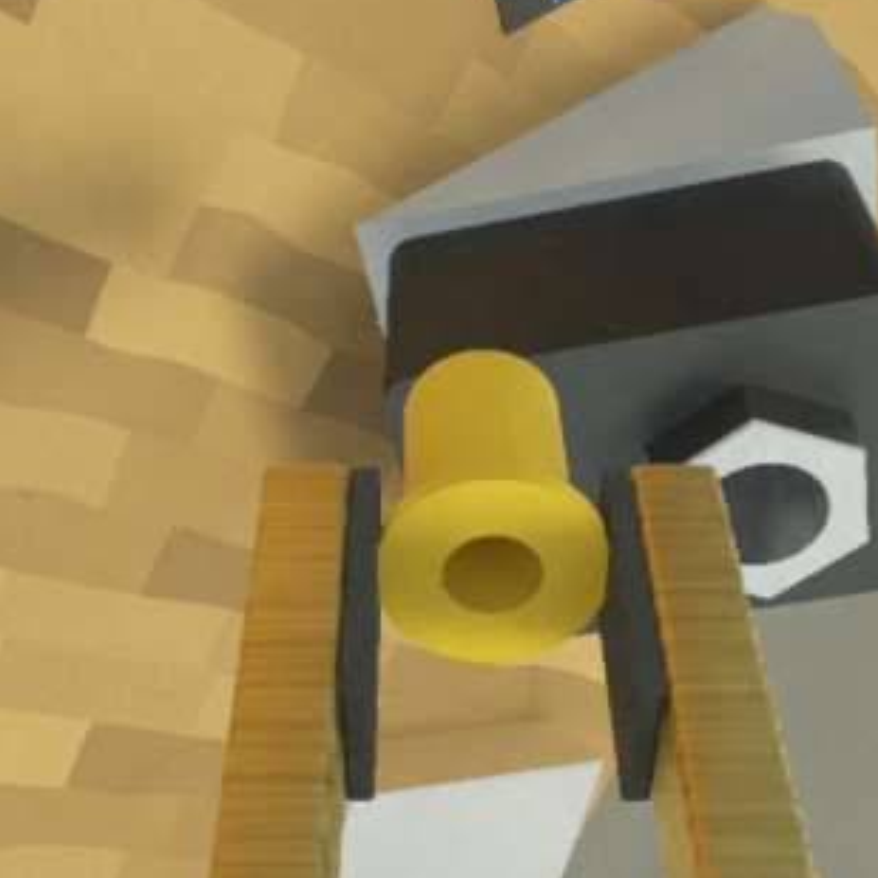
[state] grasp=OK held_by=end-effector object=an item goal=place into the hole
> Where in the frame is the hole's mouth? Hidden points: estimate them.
(761, 515)

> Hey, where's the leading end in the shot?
(481, 415)

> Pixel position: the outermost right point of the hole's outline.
(830, 503)

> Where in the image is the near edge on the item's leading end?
(465, 352)

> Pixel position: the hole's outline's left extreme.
(694, 527)

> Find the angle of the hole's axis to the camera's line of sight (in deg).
41.9°

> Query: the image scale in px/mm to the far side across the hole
6.7

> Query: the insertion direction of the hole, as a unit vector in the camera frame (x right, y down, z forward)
[0.00, -0.63, 0.78]

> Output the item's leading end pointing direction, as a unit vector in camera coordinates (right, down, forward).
[-0.01, -0.60, 0.80]

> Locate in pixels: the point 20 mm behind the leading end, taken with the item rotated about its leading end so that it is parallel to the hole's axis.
(488, 554)

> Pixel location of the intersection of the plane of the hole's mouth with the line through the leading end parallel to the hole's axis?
(477, 350)

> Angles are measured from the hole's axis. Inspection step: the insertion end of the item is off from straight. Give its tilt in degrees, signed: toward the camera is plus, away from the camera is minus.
-1.9°

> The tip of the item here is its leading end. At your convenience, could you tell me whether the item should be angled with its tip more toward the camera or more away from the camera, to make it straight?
Toward

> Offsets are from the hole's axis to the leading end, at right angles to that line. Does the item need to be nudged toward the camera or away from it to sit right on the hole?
Away from it

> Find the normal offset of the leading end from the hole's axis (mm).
38.9 mm
